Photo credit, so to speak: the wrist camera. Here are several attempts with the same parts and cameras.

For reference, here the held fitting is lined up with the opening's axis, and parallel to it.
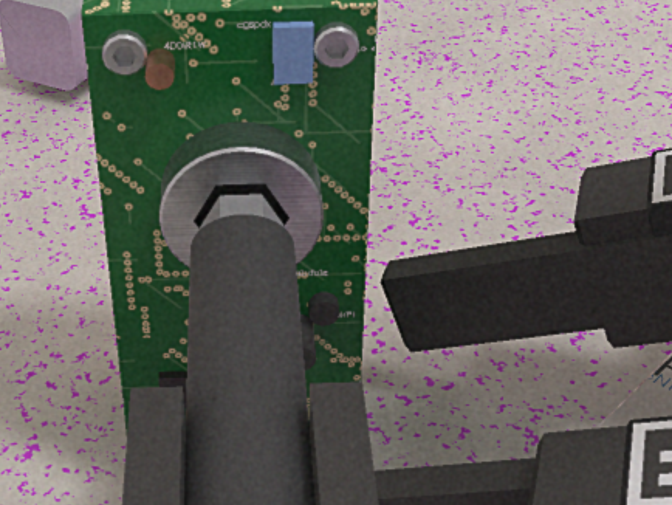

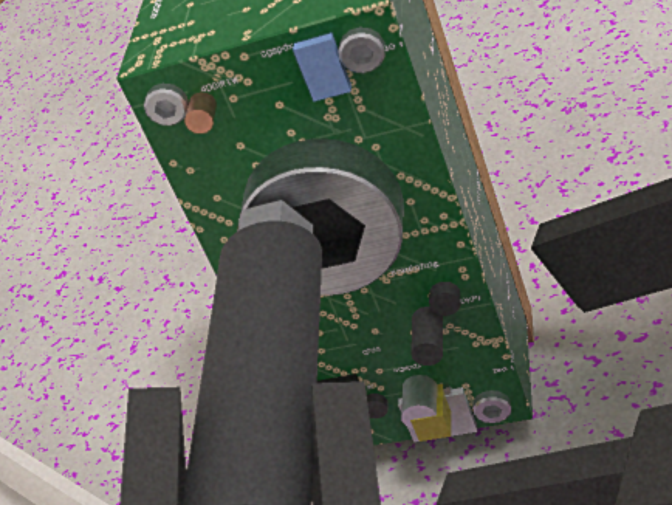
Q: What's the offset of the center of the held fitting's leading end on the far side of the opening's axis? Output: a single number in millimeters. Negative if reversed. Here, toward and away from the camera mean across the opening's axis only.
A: -1

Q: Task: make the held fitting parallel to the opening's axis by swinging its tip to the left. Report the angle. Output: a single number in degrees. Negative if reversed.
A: -2

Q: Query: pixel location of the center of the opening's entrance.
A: [319, 235]

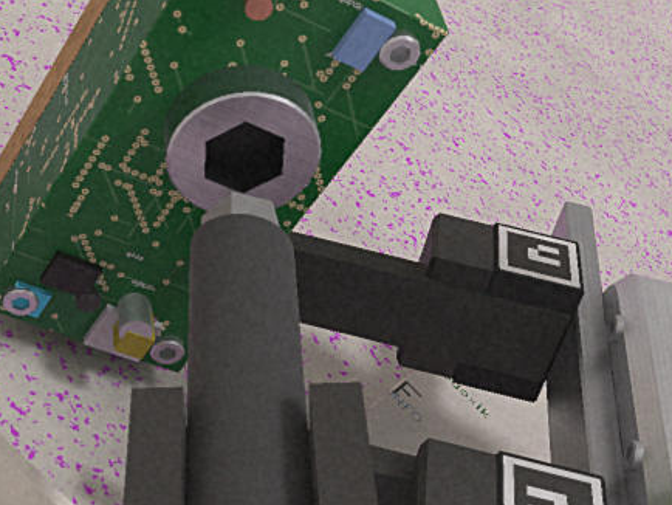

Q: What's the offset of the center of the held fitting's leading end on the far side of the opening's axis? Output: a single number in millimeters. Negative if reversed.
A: -1

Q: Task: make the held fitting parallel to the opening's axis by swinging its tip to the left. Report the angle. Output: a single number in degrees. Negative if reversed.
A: 4

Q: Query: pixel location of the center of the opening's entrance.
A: [244, 158]

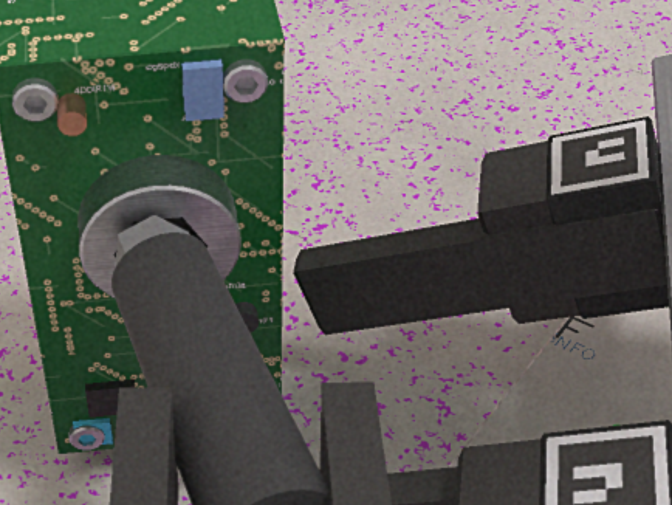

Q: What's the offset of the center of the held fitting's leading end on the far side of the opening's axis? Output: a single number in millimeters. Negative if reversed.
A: -2

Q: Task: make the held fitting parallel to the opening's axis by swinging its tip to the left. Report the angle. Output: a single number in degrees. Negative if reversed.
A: -9

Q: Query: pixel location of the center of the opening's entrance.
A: [160, 250]
